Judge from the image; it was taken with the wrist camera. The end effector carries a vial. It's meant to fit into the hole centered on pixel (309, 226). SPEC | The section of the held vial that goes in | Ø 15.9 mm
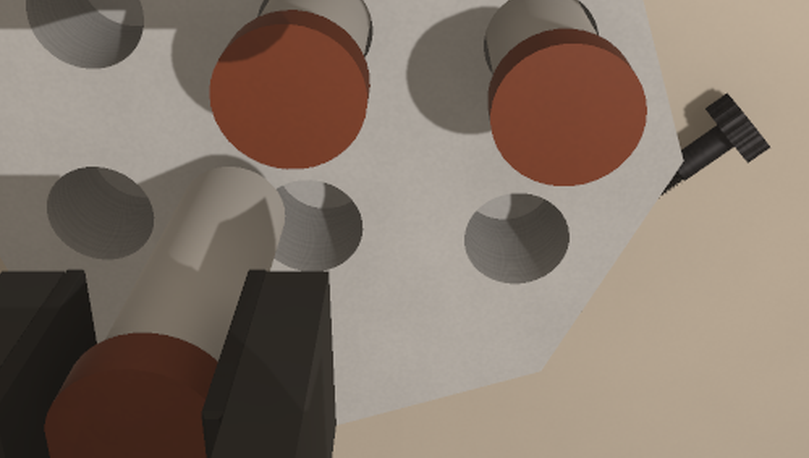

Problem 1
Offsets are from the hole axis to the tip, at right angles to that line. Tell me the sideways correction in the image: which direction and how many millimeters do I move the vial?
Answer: Right, 12 mm
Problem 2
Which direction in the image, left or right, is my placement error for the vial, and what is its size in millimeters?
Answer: Left, 12 mm
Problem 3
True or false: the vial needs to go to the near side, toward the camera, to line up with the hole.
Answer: False
